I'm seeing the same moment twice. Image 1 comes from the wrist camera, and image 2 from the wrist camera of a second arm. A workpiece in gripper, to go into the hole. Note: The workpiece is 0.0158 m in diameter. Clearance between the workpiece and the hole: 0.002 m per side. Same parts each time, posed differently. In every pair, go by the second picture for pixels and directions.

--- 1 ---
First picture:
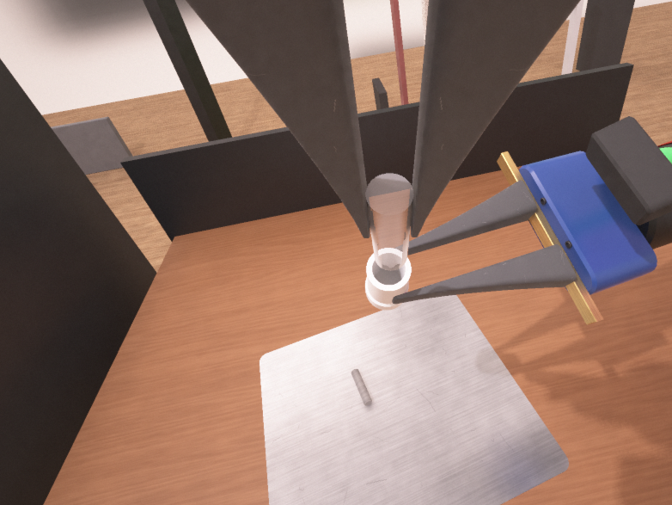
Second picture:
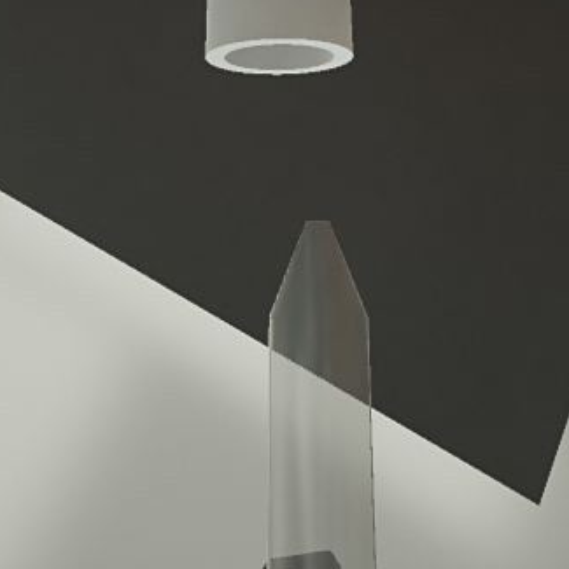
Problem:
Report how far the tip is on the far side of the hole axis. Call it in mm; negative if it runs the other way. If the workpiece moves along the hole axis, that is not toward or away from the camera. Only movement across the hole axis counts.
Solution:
2

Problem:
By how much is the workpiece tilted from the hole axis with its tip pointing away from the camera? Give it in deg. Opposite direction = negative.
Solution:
-3

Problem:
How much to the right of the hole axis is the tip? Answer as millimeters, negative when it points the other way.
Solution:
6
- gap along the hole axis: 27 mm

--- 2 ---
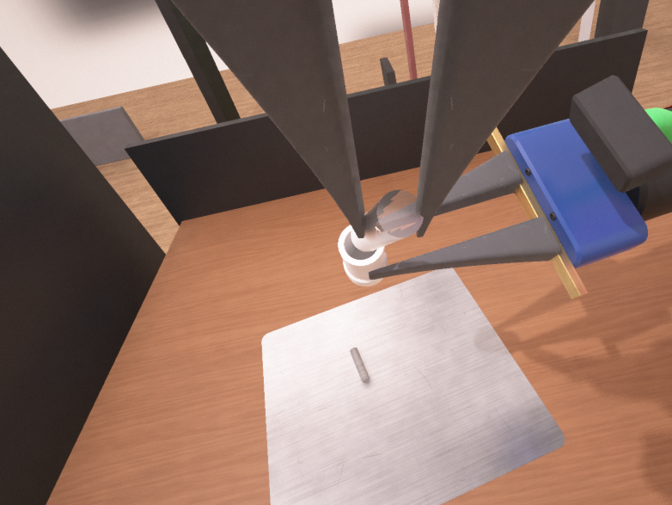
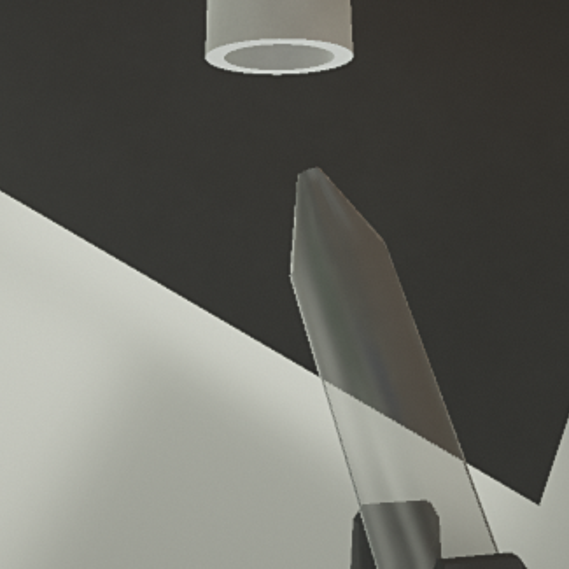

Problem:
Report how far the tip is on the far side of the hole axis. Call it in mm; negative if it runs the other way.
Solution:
-1

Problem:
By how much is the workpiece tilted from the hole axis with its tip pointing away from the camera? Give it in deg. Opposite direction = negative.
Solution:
10

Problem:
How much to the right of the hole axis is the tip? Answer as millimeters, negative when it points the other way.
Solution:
5
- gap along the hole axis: 20 mm

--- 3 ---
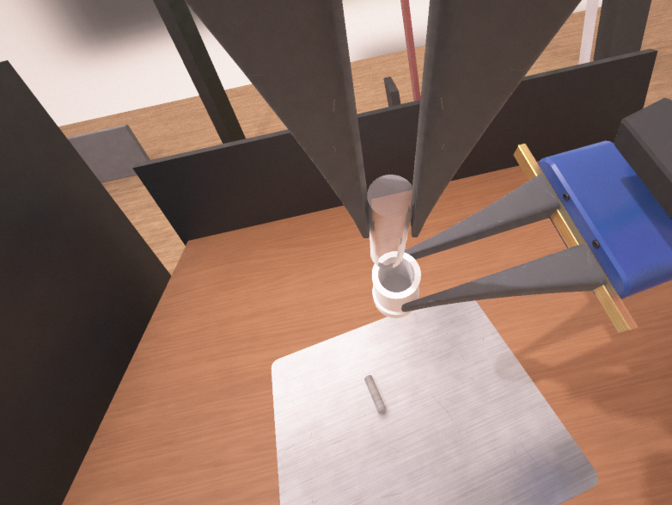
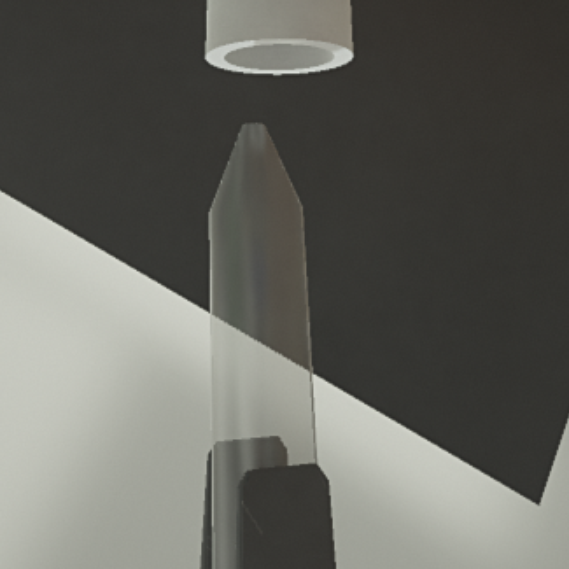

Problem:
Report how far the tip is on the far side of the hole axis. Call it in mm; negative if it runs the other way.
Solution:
4

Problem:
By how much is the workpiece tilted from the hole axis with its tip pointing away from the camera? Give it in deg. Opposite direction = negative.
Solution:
2

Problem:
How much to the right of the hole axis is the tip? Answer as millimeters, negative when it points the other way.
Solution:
-5
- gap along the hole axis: 11 mm

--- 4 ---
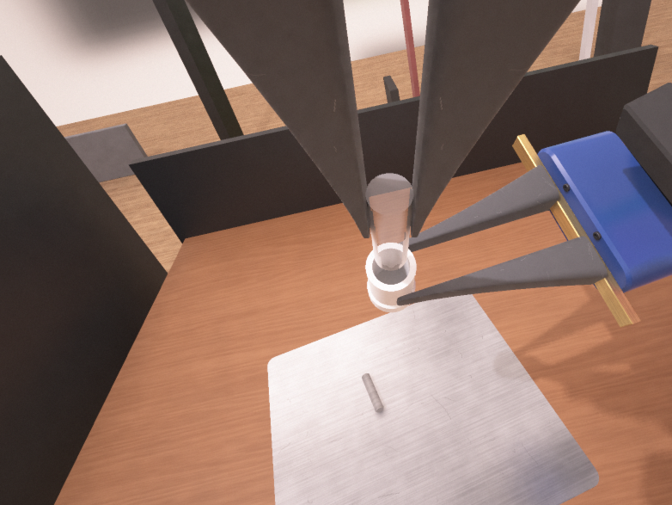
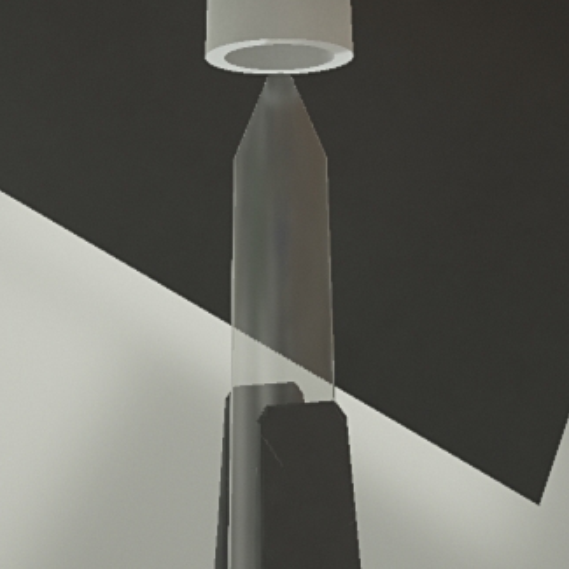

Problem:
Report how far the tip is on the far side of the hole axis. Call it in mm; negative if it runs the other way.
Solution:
0

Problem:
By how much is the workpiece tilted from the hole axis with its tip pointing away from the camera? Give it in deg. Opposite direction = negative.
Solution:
0

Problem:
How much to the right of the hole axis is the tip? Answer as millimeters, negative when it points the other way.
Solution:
0
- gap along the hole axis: 3 mm

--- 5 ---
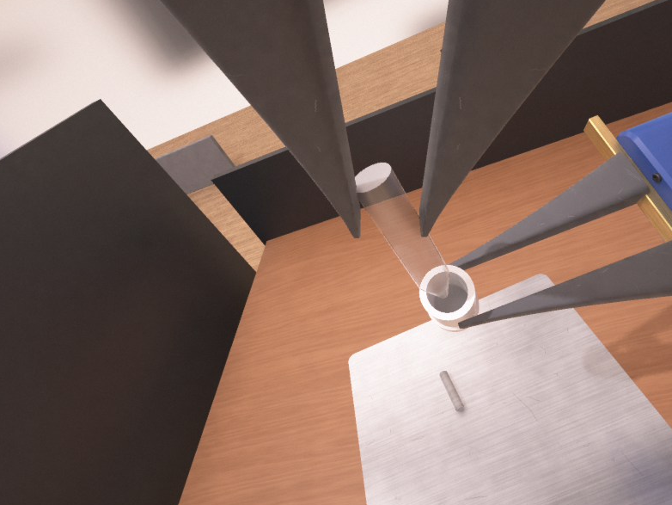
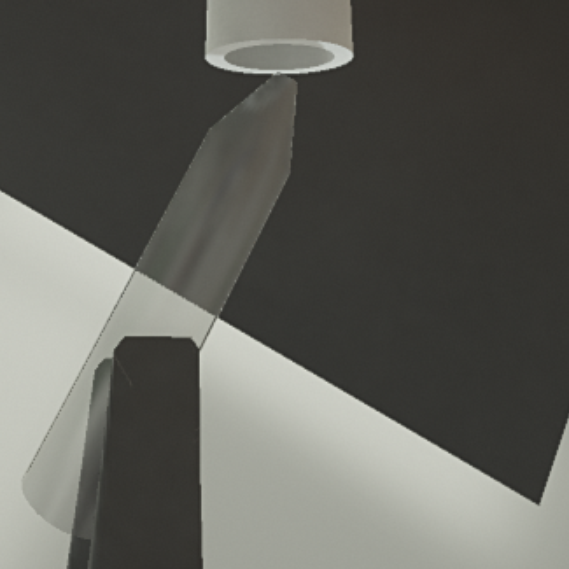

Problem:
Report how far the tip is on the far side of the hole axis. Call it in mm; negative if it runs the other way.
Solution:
2

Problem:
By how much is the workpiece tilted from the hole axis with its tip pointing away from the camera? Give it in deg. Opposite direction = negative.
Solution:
-6

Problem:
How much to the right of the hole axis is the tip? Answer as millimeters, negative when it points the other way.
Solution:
1
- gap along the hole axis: 3 mm
